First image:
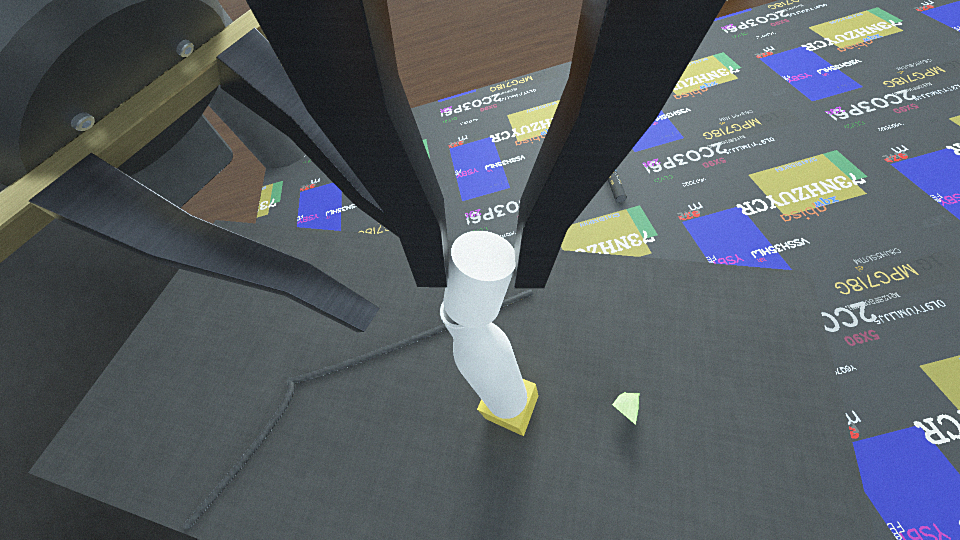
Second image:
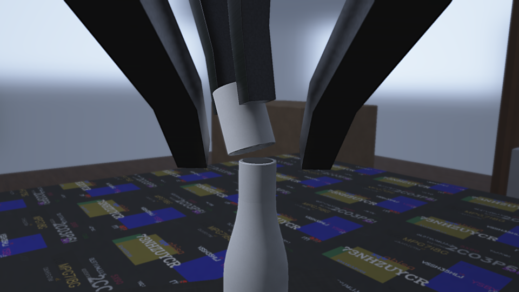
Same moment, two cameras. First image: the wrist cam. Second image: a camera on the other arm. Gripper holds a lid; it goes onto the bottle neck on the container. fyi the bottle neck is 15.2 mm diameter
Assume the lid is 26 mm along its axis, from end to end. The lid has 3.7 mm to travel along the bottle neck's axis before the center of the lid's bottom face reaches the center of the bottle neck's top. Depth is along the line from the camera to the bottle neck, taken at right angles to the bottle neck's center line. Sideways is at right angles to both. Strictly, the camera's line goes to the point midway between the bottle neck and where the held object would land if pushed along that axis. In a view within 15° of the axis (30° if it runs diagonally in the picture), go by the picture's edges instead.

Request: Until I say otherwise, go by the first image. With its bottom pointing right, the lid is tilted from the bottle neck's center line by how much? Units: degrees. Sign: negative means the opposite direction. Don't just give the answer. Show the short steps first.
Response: Bottom at (471, 303)
20 mm back along its center line: (480, 267)
If it were straight, that would be at (458, 274)
The difference has a component of 23.2 px right
At about 3.17 px/mm, that's 23.2 / 3.17 = 7.3 mm
Its top leans asin(7.3 / 20) = 21° that way, so its bottom points left
Answer: -21

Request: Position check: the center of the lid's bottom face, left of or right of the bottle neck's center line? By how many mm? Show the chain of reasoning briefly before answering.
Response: Bottom at (471, 303), bottle neck at (459, 309)
Gap along the axis ≈ 3.7 mm
Pushed straight on, it lands at (473, 307)
Its miss has a component of 13.4 px right
Scale that way ≈ 2.74 px/mm
Offset = 13.4 / 2.74 = 4.9 mm
Answer: Right, 4.9 mm

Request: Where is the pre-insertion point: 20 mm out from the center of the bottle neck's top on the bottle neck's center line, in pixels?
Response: (445, 282)

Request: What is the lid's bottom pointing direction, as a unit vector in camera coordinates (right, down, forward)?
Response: [-0.18, 0.64, 0.75]

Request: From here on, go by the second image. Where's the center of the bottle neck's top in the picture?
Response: (257, 160)

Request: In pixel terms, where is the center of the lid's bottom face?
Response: (252, 149)

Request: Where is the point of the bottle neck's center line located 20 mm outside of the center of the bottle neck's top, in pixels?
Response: (258, 110)

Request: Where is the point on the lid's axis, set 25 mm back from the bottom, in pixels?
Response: (237, 92)

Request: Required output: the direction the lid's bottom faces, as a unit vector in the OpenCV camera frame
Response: [0.25, 0.96, -0.10]

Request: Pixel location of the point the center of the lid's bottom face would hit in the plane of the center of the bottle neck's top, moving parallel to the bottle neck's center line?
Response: (251, 158)

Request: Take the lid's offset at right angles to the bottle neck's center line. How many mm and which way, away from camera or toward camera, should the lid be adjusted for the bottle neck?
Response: 4.8 mm toward the camera.

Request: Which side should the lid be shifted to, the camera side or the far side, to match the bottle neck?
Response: The camera side, 4.8 mm.
